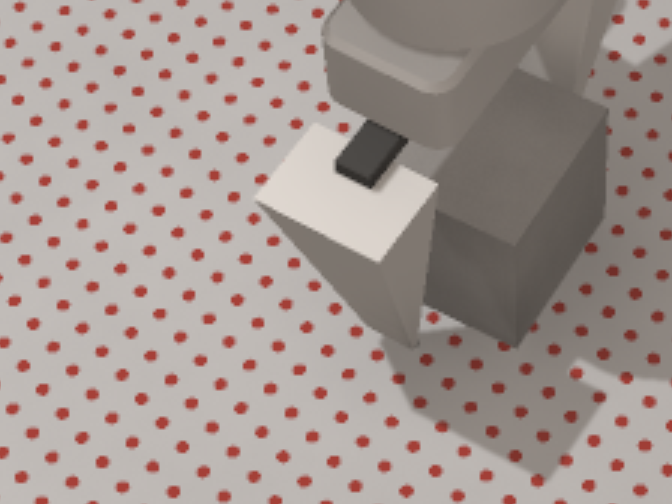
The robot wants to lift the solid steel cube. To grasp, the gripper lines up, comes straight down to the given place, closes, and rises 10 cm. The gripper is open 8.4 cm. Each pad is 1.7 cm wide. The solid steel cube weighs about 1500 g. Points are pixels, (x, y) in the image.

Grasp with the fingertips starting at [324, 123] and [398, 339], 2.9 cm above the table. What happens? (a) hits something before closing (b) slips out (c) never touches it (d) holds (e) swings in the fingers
b
